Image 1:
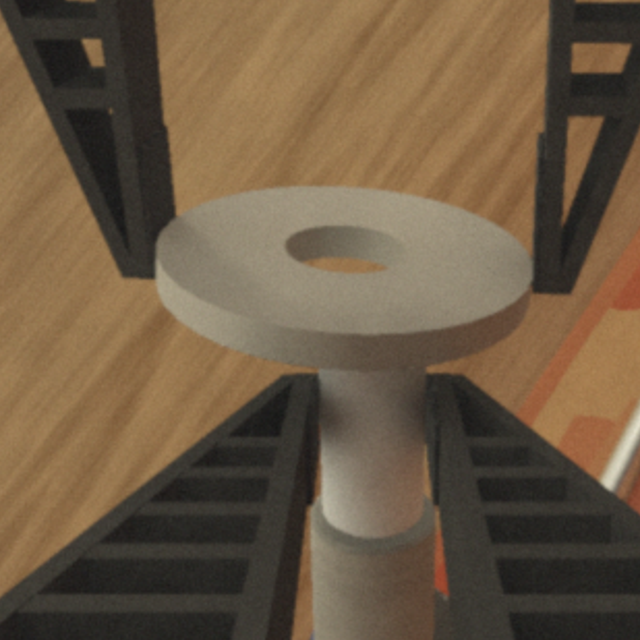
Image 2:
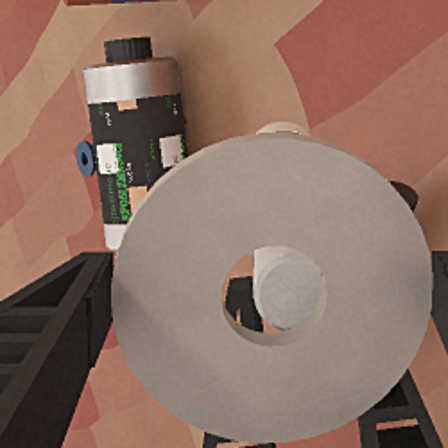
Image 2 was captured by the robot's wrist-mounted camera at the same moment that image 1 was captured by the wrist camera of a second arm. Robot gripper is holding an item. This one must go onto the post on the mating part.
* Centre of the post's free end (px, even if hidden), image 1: [372, 328]
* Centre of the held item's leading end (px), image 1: [344, 281]
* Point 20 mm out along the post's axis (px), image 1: [372, 189]
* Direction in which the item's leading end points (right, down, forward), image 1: [-0.07, 0.92, 0.39]
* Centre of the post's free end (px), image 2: [297, 295]
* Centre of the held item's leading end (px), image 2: [271, 285]
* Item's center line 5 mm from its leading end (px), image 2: [274, 296]
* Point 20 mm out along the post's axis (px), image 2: [303, 348]
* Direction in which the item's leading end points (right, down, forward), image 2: [-0.08, -0.21, 0.97]
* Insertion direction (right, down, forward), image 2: [-0.01, -0.23, 0.97]
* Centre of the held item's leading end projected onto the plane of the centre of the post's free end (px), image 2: [271, 273]
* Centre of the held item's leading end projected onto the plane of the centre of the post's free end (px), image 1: [344, 314]

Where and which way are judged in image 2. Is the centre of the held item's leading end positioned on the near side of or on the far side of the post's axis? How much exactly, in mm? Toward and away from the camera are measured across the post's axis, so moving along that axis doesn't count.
4.3 mm to the near side

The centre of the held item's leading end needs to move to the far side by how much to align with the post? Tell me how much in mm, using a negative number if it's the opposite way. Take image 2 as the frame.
4.3

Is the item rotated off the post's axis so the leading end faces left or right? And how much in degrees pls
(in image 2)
4° left

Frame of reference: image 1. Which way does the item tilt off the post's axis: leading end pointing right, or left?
Left

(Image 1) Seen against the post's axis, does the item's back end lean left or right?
Right
